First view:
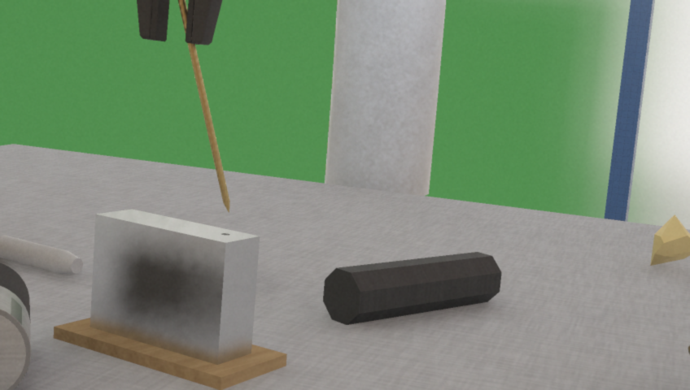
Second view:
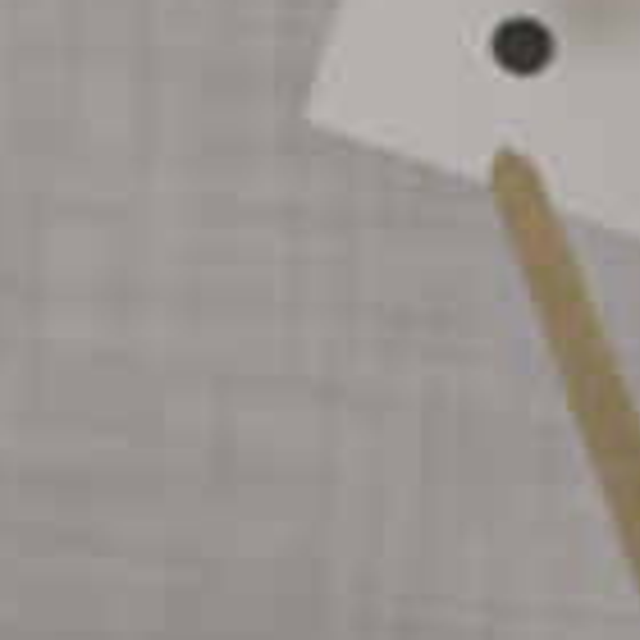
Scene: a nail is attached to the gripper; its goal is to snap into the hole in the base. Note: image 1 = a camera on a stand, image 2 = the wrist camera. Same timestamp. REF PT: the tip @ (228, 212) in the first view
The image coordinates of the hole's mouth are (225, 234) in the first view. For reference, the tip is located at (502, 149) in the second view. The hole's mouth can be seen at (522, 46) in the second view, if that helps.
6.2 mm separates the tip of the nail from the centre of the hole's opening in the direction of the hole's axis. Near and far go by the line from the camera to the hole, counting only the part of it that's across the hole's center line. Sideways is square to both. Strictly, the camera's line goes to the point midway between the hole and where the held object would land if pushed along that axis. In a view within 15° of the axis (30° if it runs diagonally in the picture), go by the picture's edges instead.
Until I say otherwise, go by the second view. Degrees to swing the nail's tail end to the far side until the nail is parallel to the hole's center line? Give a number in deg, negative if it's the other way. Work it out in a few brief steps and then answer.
Tip at (502, 149)
20 mm back along its center line: (586, 365)
If it were straight, that would be at (413, 374)
The difference has a component of 60.6 px to the near side
At about 25.93 px/mm, that's 60.6 / 25.93 = 2.3 mm
Its tail end leans asin(2.3 / 20) = 7° that way, so its tip points to the far side
Final answer: 7

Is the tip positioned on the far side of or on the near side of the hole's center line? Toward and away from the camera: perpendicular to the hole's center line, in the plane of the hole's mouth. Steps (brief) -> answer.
The second view: tip at (502, 149), hole at (522, 46)
The first view: tip at (228, 212), hole at (225, 234)
Let g be the gap along the axis, d the offset away from the second view's camera, and s the offset to the right in the second view
s ≈ 0.8 mm
In the second view it looks 4.1 mm out along the axis: 0.39 g + 0.92 d - 0.01 s = 4.1
In the first view it looks 6.4 mm out along the axis: 0.98 g + 0.15 d + 0.13 s = 6.4
Solving: g = 6.1 mm, d = 1.9 mm
Final answer: far side

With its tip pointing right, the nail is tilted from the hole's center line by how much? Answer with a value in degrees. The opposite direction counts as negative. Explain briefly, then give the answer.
Tip at (502, 149)
20 mm back along its center line: (586, 365)
If it were straight, that would be at (413, 374)
The difference has a component of 157.2 px right
At about 29.06 px/mm, that's 157.2 / 29.06 = 5.4 mm
Its tail end leans asin(5.4 / 20) = 16° that way, so its tip points left
Final answer: -16
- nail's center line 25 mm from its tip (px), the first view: (210, 128)
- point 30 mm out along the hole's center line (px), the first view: (232, 131)
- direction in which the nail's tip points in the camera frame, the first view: [0.21, 0.97, 0.09]
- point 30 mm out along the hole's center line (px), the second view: (388, 371)
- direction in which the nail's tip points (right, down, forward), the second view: [-0.22, -0.32, 0.92]
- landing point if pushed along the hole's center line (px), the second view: (525, 92)
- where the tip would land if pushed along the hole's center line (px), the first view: (227, 233)

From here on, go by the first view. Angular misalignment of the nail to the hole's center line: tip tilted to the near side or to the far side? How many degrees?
near side, 5 degrees

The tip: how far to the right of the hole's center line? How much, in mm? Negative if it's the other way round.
0.6

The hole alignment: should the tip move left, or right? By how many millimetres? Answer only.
left, 0.6 mm

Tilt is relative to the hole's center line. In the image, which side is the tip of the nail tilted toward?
Right

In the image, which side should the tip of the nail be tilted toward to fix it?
Left
